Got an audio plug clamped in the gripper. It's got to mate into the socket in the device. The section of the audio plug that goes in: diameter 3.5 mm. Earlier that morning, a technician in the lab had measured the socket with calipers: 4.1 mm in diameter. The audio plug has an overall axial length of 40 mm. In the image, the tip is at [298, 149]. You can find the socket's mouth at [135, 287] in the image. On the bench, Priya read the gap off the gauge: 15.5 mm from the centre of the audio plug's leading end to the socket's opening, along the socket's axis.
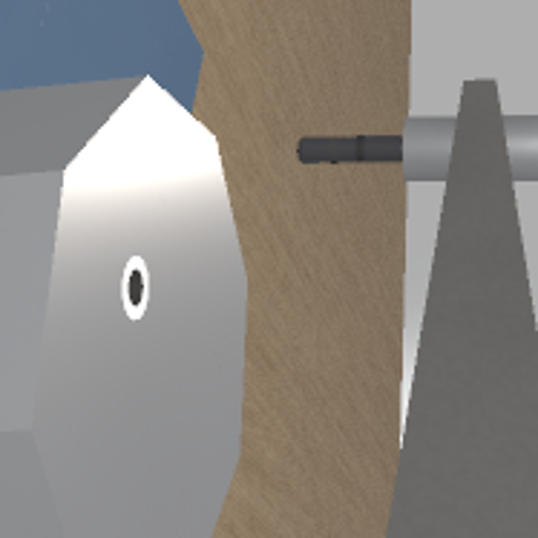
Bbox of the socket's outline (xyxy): [127, 268, 143, 306]
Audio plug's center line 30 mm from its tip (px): [527, 148]
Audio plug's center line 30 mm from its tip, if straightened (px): [526, 128]
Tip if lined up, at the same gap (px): [267, 276]
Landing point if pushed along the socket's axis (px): [184, 160]

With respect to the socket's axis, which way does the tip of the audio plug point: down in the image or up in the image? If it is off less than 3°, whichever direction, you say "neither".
Up

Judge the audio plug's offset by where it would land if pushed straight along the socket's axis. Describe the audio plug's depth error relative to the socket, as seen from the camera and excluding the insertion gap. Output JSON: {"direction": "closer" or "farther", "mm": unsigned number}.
{"direction": "farther", "mm": 16}

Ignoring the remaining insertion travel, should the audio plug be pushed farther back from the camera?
No.
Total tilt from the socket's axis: 7°
